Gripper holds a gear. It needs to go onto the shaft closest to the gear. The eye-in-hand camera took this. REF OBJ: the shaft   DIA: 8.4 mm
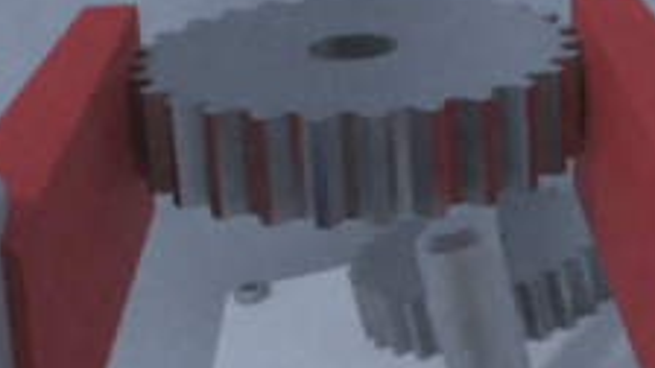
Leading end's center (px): [359, 143]
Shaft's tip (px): [449, 224]
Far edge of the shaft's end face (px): [446, 215]
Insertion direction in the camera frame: [0.25, 0.94, 0.25]
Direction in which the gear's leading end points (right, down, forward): [0.07, 0.96, 0.27]
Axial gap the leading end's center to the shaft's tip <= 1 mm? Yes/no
No
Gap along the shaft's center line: 0.0139 m
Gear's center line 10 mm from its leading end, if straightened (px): [334, 49]
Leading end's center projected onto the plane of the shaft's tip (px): [392, 269]
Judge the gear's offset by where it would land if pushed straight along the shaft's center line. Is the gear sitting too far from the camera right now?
No
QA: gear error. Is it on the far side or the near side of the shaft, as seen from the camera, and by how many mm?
Near side, 8.3 mm
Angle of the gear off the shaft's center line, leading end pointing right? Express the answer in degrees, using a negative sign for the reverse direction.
-10
